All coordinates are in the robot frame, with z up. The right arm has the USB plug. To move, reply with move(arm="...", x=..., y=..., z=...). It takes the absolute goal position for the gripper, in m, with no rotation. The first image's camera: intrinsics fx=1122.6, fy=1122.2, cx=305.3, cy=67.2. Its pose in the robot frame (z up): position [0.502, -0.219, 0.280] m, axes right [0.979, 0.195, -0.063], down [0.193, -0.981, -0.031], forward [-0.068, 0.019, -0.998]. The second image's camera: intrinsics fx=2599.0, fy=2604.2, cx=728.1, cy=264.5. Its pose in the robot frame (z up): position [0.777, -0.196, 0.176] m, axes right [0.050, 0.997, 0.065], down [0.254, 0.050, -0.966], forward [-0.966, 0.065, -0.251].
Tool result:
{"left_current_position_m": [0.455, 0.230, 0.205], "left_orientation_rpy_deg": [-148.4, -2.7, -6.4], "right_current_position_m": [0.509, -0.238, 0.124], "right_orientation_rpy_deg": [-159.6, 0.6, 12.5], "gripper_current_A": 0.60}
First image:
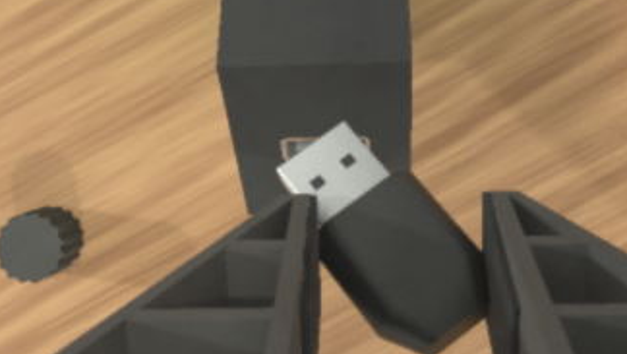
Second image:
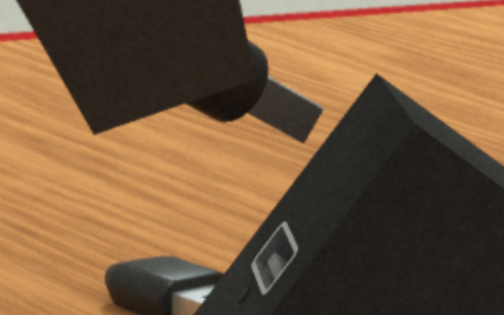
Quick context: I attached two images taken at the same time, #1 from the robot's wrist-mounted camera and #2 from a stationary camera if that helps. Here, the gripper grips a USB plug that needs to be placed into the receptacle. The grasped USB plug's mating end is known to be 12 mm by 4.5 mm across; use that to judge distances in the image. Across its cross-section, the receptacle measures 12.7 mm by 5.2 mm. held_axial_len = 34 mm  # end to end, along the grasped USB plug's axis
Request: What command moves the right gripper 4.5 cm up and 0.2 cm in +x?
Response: move(arm="right", x=0.511, y=-0.238, z=0.169)
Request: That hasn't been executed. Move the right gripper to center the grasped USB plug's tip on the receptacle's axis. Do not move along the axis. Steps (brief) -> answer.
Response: Now at [0.509, -0.238, 0.124]
Move by [0.003, -0.008, -0.011]
x: 0.509 + 0.003 = 0.512
y: -0.238 - 0.008 = -0.246
z: 0.124 - 0.011 = 0.113
So: move(arm="right", x=0.512, y=-0.246, z=0.113)
